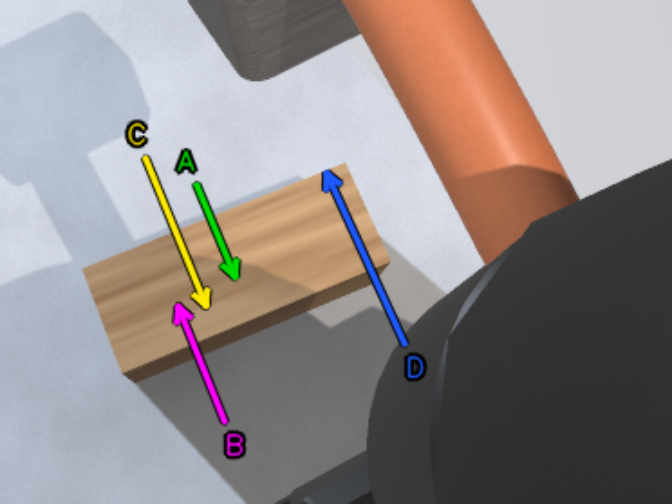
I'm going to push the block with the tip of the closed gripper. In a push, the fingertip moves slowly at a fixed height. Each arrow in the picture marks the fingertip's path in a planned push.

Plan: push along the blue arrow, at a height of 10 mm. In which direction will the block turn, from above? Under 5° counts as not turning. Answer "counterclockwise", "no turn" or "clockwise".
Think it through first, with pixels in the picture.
The push goes from [404, 344] to [326, 173].
In the picture, it goes mostly up.
The center of mass is at [236, 276]. Projected to the push's height, it's at [236, 281].
The push's line passes right of the center of mass.
Pushing up, right of the center of mass, turns it counterclockwise.
Answer: counterclockwise
